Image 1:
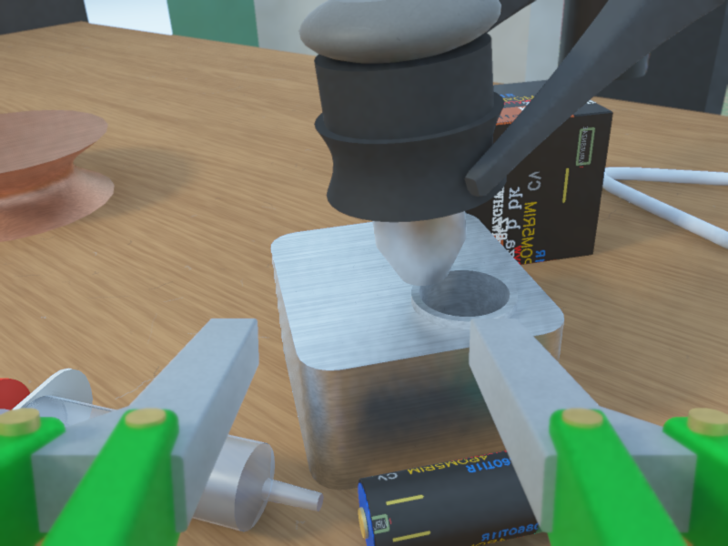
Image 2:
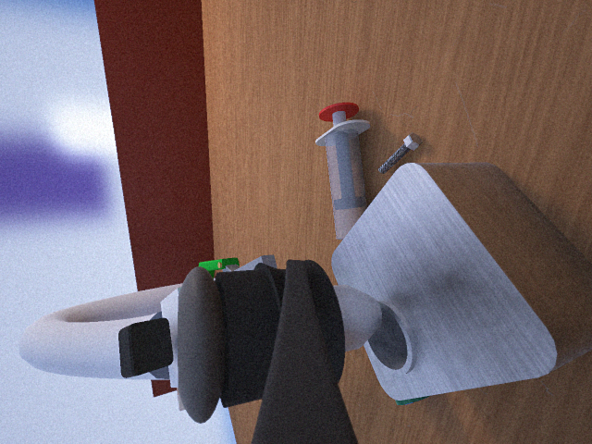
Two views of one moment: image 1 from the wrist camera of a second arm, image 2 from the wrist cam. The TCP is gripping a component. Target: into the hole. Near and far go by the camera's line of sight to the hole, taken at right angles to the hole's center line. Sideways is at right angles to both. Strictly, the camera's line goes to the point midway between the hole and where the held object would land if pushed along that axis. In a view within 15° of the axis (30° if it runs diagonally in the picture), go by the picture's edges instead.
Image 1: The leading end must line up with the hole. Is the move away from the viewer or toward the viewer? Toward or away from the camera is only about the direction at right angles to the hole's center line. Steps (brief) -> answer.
Image 1: leading end at (424, 273), hole at (464, 292)
Image 2: leading end at (371, 312), hole at (384, 337)
Let g be the gap along the axis, d the offset away from image 1's camera, and s the offset to the right in image 1
s ≈ -11.4 mm
In image 1 it looks 5.0 mm out along the axis: 0.86 g + 0.52 d + 0.02 s = 5.0
In image 2 it looks 1.0 mm out along the axis: 0.81 g - 0.57 d + 0.15 s = 1.0
Solving: g = 4.8 mm, d = 2.1 mm
Answer: Toward

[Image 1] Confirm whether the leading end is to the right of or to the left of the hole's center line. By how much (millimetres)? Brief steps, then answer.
Leading end at (424, 273), hole at (464, 292)
Gap along the axis ≈ 4.8 mm
Pushed straight in, it lands at (424, 287)
Its miss has a component of 40.0 px to the left
Scale that way ≈ 3.5 px/mm
Offset = 40.0 / 3.5 = 11.4 mm
Answer: 11.4 mm left

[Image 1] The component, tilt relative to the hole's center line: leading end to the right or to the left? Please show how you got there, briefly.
Leading end at (424, 273)
50 mm back along its center line: (406, 100)
If it were straight, that would be at (424, 99)
The difference has a component of 17.8 px to the left
At about 4.01 px/mm, that's 17.8 / 4.01 = 4.4 mm
Its tail end leans asin(4.4 / 50) = 5° that way, so its leading end points to the right
Answer: Right

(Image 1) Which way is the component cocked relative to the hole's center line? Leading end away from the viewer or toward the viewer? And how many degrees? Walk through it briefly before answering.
If it were straight, the component would be seen about 60° from end-on
It's seen about 60° from end-on
Its tail end leans 60 - 60 = 0°
Answer: 0°

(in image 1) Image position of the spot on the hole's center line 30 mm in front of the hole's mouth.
(467, 194)

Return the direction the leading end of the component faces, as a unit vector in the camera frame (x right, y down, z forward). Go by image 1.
[0.13, 0.86, 0.49]

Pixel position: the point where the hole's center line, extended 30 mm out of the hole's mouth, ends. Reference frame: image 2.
(323, 356)

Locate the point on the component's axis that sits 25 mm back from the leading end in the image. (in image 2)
(318, 320)

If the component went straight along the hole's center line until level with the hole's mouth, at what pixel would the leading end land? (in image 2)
(380, 310)

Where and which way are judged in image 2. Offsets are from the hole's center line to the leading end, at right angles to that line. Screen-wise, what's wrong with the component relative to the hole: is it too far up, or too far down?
It's too far up on the screen.

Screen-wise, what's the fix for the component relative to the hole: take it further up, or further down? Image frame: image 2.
Take it further down on the screen.
